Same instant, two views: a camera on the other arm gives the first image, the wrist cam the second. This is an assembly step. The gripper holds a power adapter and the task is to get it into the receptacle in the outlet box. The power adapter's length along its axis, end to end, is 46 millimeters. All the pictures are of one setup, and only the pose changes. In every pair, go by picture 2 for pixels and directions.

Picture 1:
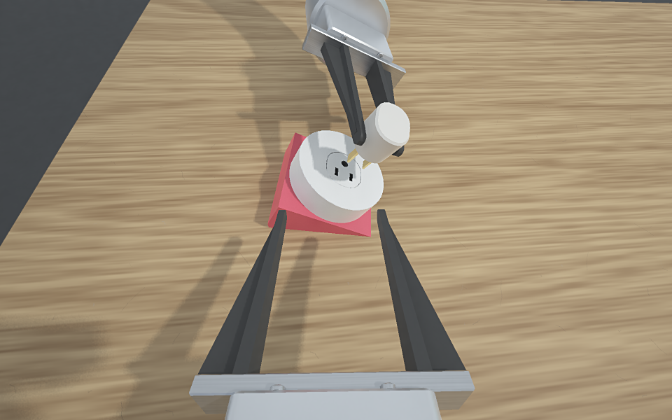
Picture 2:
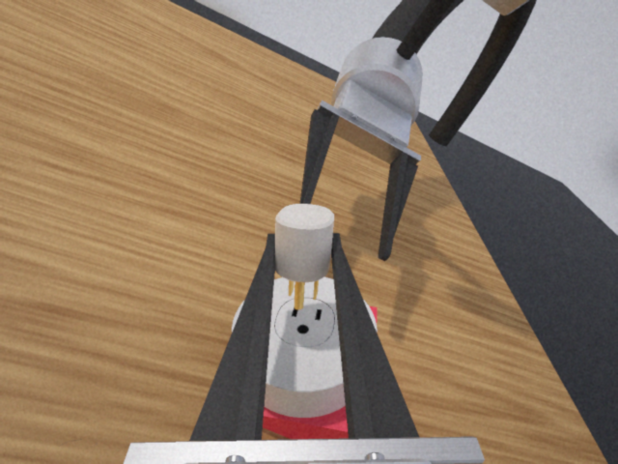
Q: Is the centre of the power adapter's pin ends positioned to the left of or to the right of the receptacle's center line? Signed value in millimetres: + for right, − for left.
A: -2.1
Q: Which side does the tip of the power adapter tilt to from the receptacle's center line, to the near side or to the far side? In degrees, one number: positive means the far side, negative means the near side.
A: -12
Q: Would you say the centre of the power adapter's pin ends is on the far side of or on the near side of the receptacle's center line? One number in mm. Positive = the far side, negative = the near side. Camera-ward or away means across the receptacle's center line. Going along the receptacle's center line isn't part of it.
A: -1.3
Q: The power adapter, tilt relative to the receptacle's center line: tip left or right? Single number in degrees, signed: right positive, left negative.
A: -3
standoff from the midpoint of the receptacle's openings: 16.0 mm

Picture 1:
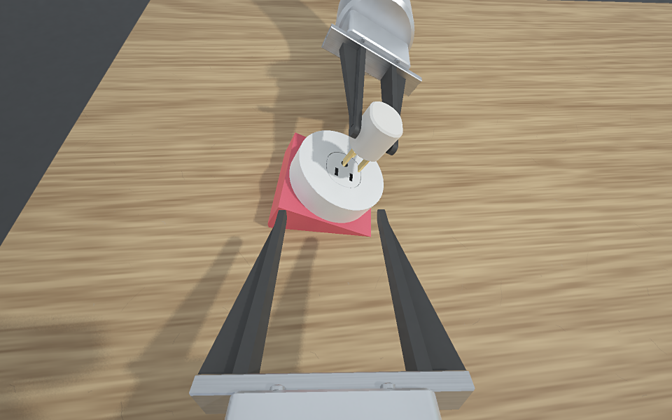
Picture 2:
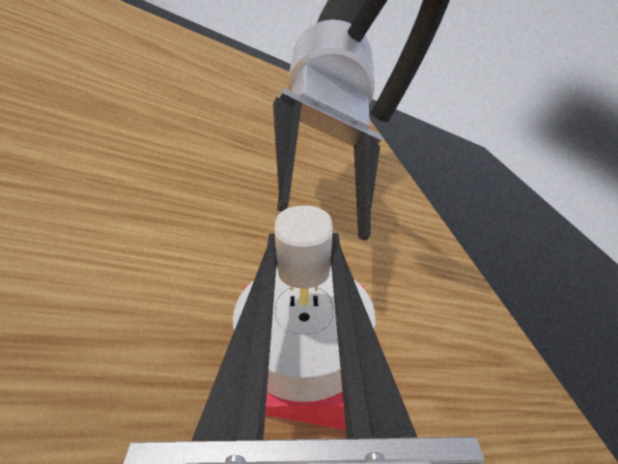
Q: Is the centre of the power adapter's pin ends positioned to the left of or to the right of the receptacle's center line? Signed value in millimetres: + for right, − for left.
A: 0.0
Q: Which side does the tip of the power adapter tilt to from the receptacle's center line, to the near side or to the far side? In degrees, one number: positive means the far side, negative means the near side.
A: 0
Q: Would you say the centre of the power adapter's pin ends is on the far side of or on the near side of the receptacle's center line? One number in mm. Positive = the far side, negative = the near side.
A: 0.0
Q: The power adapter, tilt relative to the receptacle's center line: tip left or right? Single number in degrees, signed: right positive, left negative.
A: 0
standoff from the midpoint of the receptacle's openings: 10.9 mm

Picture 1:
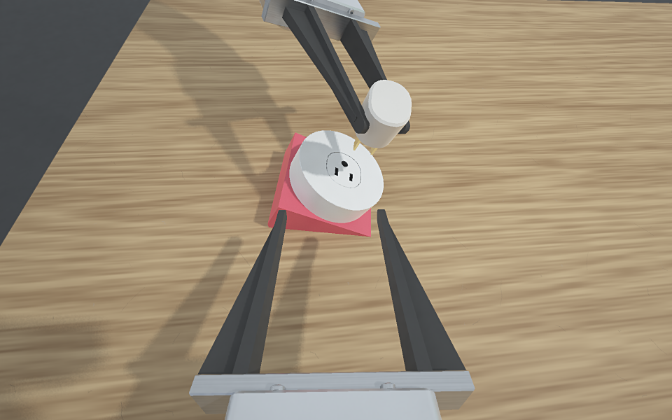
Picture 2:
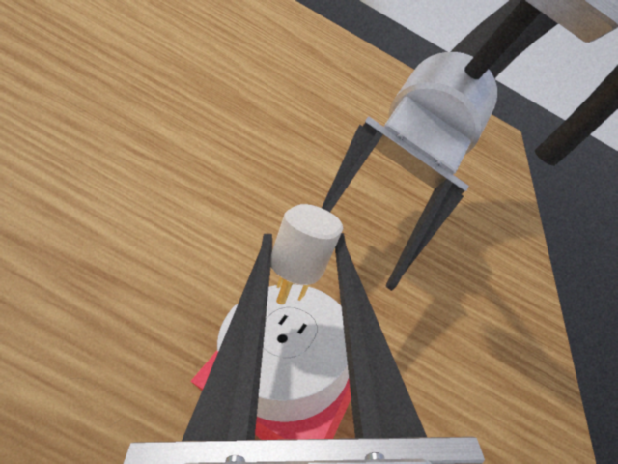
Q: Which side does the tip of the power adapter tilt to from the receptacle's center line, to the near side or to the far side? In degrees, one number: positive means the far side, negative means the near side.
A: -7
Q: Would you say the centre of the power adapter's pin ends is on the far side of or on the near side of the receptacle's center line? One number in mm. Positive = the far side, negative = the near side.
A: -2.0
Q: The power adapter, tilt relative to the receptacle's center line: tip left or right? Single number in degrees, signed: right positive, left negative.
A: -19
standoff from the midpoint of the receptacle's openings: 30.4 mm

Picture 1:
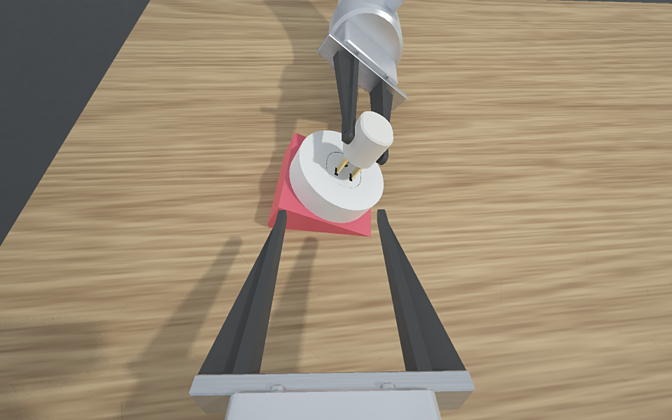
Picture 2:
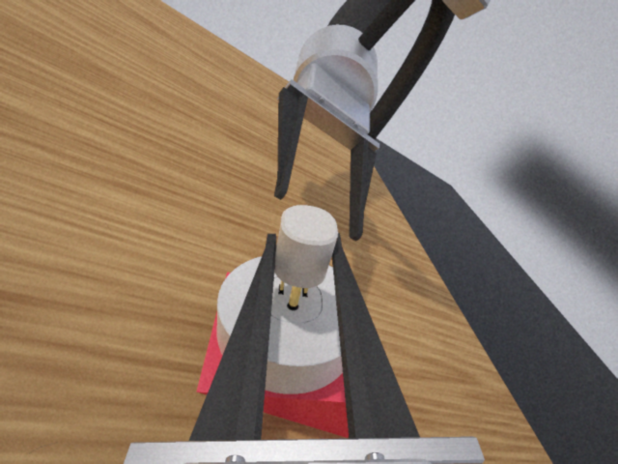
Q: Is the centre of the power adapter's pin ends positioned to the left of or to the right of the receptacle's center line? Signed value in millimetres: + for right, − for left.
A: 0.0
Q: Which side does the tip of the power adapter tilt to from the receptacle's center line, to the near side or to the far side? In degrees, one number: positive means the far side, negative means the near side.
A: 0
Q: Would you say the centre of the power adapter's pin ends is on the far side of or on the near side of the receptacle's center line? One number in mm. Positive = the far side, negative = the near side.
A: +0.2
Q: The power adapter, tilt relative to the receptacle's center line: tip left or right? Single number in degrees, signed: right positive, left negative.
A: -1
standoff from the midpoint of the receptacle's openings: 1.9 mm

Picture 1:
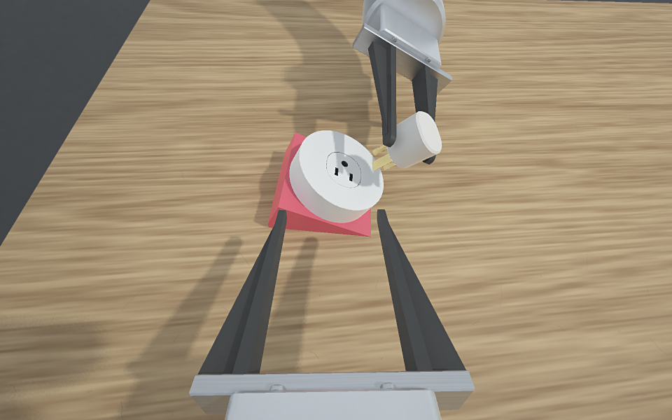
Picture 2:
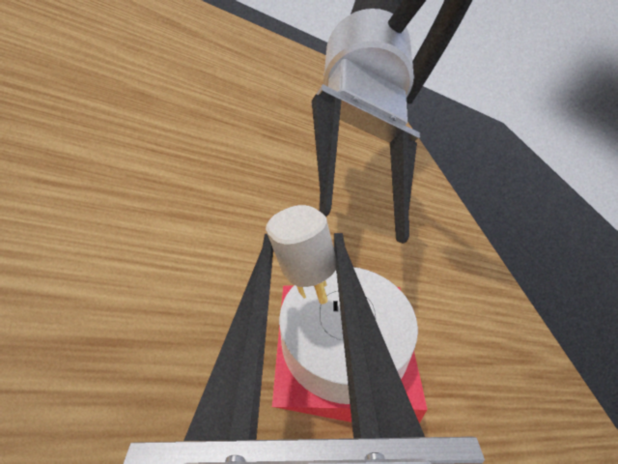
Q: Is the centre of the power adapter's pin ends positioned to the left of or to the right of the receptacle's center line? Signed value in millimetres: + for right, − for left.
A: -16.5
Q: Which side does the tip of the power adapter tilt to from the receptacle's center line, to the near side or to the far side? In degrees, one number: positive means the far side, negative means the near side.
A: -6
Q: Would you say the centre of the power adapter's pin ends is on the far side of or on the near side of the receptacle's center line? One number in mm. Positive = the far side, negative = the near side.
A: -4.1
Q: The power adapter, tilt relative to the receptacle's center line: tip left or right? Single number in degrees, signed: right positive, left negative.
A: +15
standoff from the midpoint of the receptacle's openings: 19.6 mm
